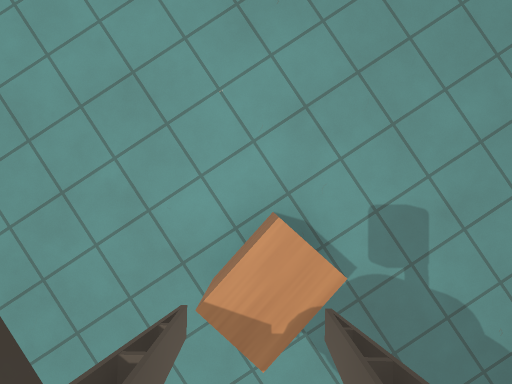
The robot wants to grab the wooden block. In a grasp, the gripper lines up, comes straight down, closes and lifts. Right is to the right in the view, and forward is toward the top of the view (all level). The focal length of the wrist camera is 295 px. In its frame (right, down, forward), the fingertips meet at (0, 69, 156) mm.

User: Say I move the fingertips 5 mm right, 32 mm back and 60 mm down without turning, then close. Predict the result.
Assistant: It slips out as the fingers close.
